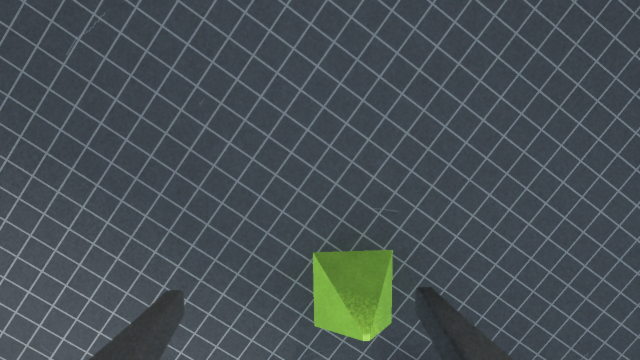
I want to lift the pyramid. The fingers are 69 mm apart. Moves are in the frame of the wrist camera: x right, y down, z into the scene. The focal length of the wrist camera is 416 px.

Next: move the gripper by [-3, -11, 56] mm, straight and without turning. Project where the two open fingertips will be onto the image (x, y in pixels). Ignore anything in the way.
[220, 238] and [380, 237]

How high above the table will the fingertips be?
18 mm

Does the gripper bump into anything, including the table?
No

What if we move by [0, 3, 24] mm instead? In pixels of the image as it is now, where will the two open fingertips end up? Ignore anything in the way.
[206, 291] and [399, 288]

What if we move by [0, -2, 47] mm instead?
[221, 262] and [389, 260]
